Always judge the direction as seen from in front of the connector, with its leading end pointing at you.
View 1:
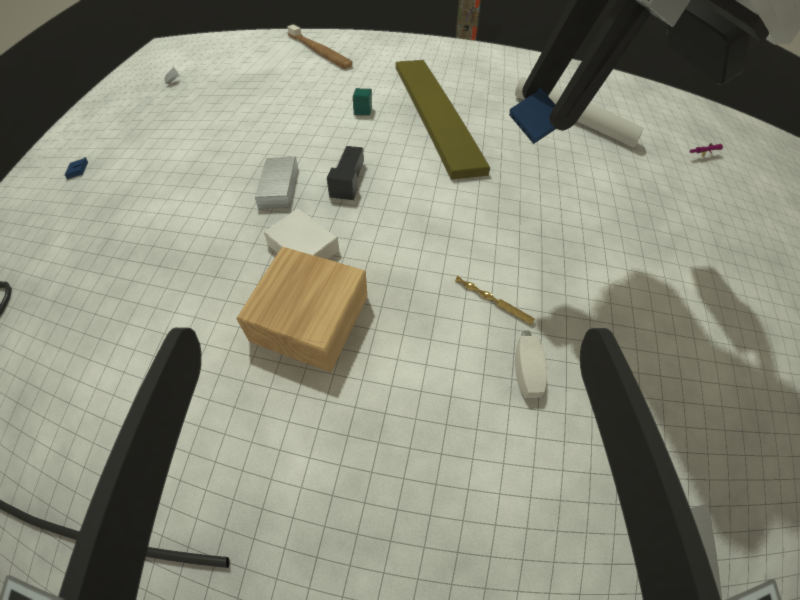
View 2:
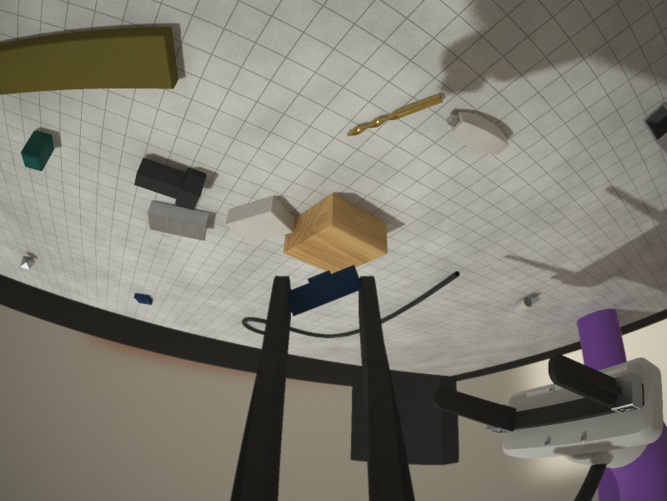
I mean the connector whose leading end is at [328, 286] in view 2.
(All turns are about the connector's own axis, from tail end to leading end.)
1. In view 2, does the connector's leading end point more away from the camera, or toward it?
away
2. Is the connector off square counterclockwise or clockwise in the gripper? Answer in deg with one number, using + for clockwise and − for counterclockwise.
+22
